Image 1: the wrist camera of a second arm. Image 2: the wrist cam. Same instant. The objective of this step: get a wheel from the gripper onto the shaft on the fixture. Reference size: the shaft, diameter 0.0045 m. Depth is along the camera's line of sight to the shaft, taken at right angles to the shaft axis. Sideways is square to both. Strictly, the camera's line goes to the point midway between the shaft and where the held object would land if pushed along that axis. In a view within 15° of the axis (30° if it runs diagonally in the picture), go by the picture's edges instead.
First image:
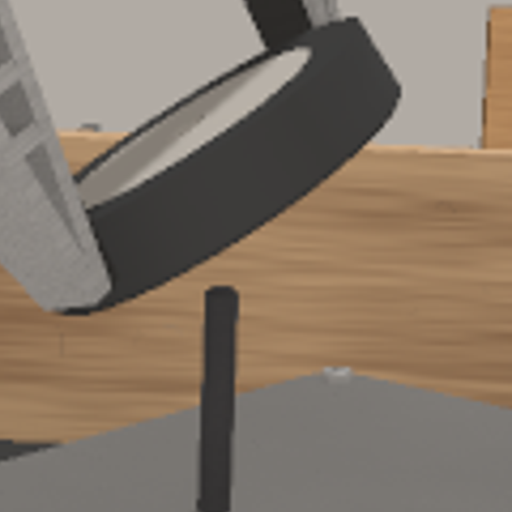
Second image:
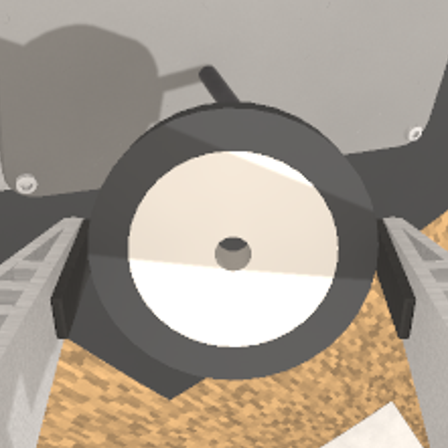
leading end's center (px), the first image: (228, 199)
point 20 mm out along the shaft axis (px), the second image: (305, 208)
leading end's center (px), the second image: (233, 235)

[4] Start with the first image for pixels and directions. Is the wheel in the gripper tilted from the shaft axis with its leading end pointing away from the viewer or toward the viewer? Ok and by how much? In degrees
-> away, 4°

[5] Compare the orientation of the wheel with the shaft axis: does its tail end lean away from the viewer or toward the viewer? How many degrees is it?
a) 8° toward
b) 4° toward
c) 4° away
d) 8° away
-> b
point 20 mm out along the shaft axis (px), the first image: (227, 137)

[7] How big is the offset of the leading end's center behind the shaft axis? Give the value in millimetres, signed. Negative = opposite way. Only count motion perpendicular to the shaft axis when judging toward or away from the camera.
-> -14.1

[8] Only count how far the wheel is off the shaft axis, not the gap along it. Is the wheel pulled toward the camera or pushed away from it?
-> pulled
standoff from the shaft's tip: 14.2 mm

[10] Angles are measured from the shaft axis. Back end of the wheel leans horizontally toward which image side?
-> Left

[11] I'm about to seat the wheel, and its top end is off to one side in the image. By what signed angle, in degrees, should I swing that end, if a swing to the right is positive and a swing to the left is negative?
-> 34°
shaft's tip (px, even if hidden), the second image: (260, 146)
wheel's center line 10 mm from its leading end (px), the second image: (233, 253)
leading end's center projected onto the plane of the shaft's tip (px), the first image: (224, 310)
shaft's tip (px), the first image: (222, 287)
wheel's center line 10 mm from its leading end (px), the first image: (185, 132)
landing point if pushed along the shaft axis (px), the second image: (206, 189)
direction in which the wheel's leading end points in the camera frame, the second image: [0.00, -0.15, 0.99]
